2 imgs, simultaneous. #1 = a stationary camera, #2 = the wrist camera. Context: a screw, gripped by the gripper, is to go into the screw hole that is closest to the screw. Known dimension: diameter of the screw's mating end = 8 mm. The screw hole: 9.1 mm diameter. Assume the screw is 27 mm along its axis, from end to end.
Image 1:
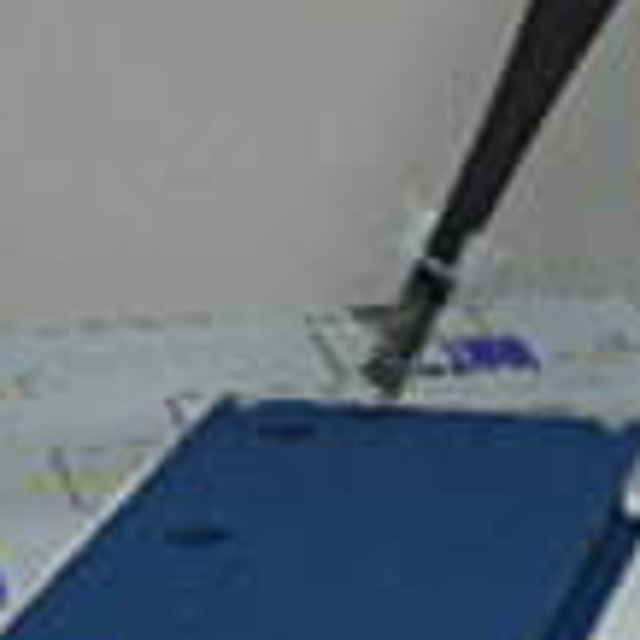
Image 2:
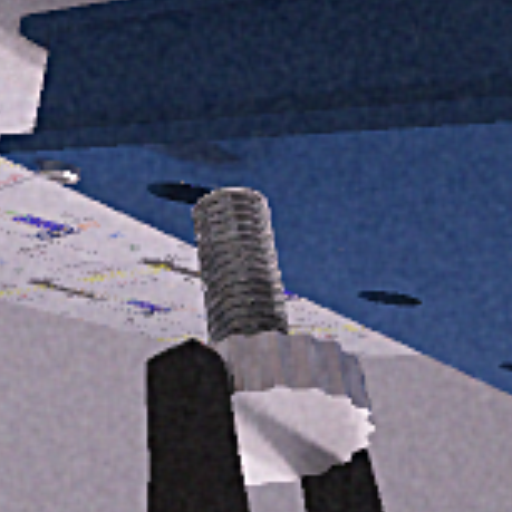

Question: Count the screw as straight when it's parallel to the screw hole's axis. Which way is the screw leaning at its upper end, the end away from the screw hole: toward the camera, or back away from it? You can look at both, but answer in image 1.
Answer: Back away from it
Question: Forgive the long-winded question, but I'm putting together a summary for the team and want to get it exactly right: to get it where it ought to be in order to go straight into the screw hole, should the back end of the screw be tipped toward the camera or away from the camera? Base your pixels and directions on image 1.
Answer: Toward
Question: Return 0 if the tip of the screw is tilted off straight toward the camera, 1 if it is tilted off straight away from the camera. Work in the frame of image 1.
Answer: 0
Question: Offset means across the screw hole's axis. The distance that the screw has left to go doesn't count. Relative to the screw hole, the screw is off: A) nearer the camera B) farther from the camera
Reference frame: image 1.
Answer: B
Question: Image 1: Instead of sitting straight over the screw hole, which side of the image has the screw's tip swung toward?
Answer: Left
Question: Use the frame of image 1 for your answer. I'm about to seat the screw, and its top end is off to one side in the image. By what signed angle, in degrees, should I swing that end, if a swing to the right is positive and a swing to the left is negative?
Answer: -27°
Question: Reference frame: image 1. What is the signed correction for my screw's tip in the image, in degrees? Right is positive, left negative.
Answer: 27°
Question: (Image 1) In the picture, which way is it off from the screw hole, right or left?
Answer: right
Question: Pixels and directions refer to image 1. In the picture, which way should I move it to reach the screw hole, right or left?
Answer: left
